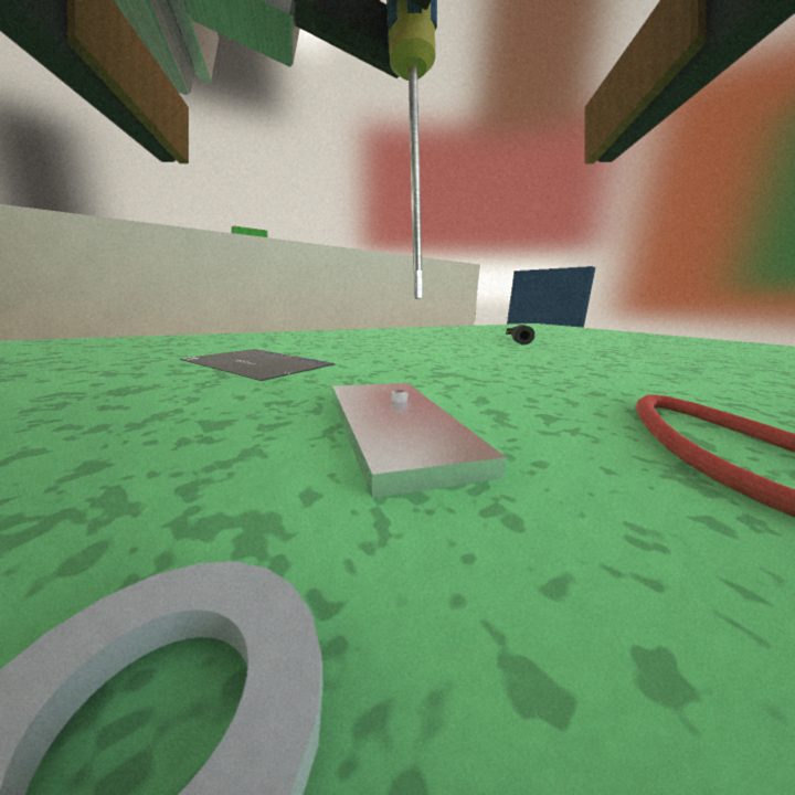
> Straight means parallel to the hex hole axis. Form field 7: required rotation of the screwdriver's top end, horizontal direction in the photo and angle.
Right, 4°
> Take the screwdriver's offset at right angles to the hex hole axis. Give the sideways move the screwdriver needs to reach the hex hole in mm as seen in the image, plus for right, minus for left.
-5.4 mm
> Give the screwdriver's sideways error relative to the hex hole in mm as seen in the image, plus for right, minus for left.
+5.4 mm
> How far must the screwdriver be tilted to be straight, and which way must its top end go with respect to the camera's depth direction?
8 degrees, top end toward the camera
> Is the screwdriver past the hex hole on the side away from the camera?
Yes
